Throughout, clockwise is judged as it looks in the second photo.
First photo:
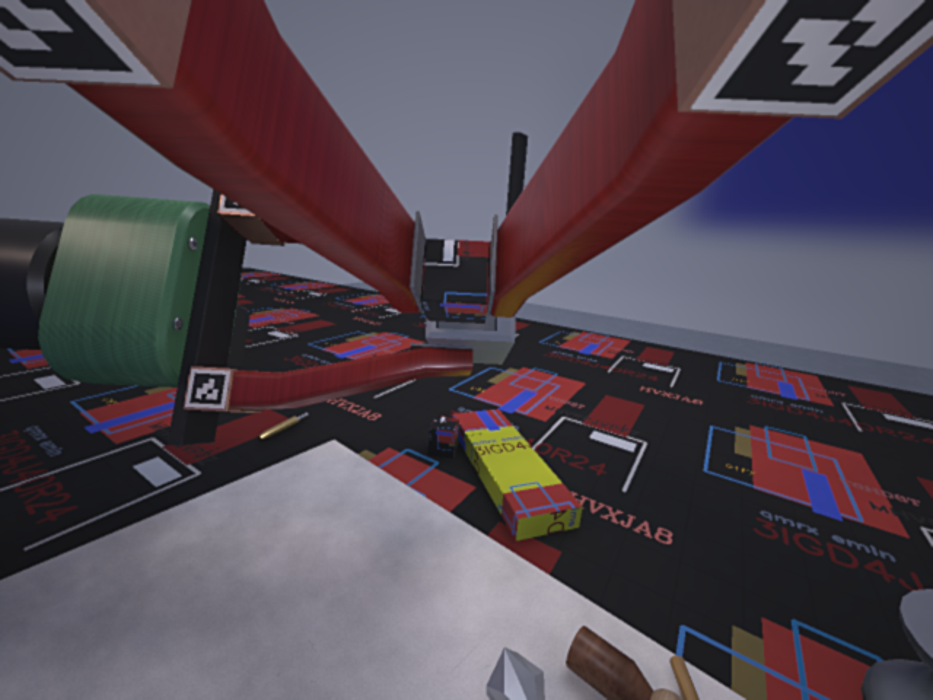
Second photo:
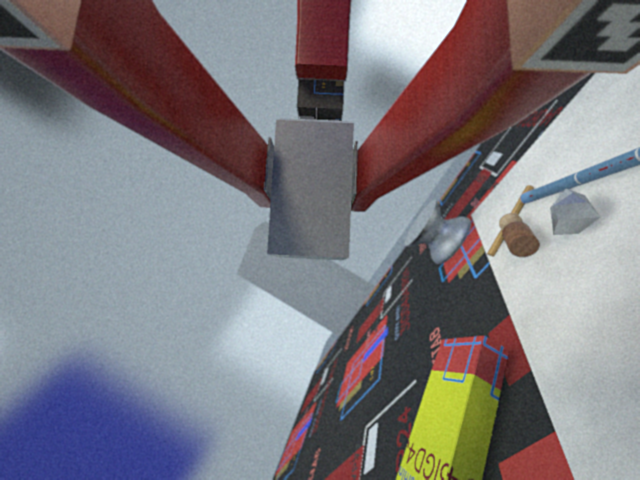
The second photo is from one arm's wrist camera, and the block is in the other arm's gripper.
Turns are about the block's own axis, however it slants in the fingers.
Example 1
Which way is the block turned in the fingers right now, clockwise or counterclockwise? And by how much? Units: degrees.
0 degrees

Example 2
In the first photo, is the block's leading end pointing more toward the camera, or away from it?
Away
